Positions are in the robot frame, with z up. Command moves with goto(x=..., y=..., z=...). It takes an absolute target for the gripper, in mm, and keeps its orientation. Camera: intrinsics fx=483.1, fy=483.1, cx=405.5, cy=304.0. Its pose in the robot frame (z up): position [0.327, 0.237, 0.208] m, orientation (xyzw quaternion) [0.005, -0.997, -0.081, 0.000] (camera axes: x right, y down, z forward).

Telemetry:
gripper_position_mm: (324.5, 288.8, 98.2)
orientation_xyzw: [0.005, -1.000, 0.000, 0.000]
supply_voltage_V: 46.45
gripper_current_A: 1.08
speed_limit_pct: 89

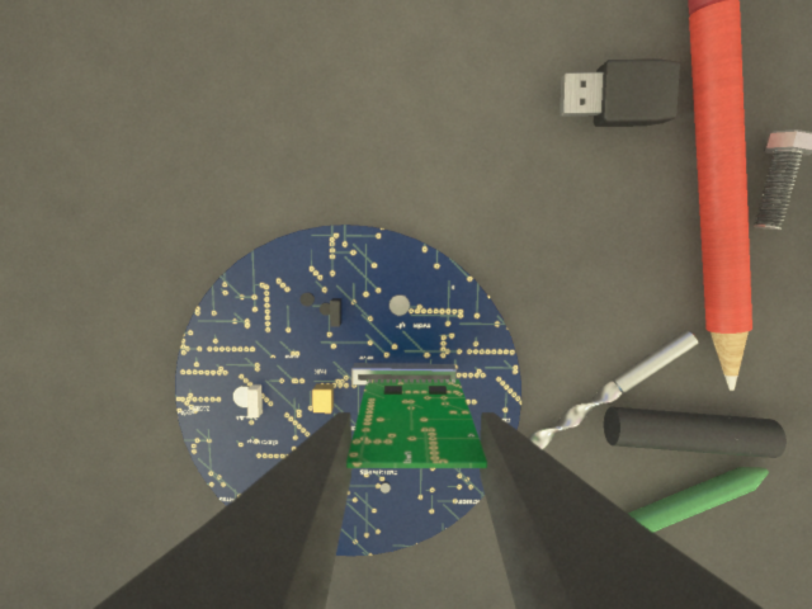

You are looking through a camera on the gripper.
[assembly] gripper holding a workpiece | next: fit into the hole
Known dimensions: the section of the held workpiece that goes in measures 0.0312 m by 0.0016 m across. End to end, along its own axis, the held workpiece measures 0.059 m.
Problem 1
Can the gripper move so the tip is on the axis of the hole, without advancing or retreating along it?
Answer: goto(x=327.5, y=287.7, z=98.2)

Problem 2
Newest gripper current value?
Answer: 1.08 A
